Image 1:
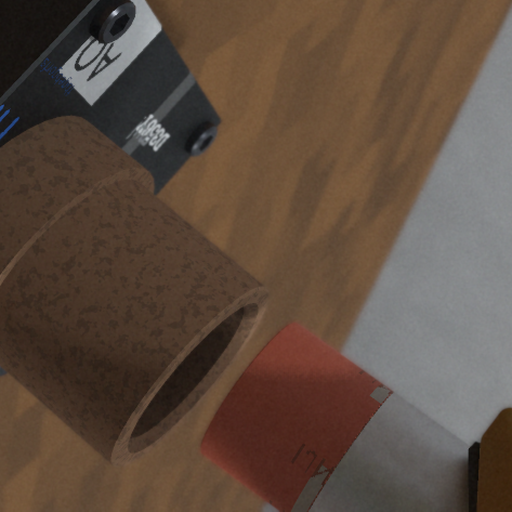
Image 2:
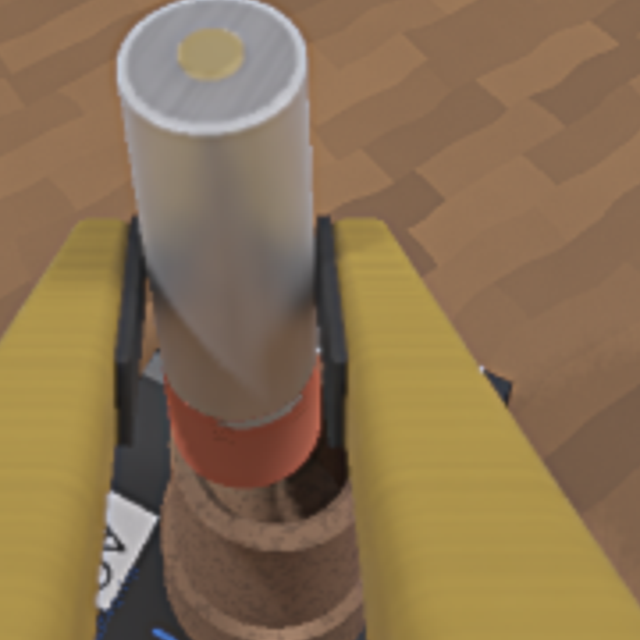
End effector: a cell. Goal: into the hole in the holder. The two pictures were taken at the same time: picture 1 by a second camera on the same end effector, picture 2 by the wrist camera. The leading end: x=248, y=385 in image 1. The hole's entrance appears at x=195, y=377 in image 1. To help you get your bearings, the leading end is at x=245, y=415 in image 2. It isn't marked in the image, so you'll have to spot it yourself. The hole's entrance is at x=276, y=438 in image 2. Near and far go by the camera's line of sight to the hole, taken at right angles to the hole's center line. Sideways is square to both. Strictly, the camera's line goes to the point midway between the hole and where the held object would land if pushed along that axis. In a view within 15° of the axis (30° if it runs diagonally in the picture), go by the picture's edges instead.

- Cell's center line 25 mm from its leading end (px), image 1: x=400, y=496
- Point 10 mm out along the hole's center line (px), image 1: x=250, y=424
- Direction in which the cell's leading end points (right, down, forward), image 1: [-0.82, -0.54, 0.16]
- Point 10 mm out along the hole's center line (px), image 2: x=277, y=401
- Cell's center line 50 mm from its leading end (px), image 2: x=222, y=178
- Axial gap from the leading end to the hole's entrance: 6.8 mm
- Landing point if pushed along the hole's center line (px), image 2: x=245, y=440
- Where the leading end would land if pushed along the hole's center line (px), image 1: x=210, y=353

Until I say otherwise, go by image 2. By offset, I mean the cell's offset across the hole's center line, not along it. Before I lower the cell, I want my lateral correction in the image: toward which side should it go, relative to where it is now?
The right.

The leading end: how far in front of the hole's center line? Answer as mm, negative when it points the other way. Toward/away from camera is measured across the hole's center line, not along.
+0.6

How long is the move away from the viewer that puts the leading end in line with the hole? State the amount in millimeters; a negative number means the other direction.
+0.6

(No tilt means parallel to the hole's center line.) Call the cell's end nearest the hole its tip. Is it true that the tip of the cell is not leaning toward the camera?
No

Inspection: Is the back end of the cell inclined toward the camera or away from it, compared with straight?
The back end is inclined 2° away from the camera.
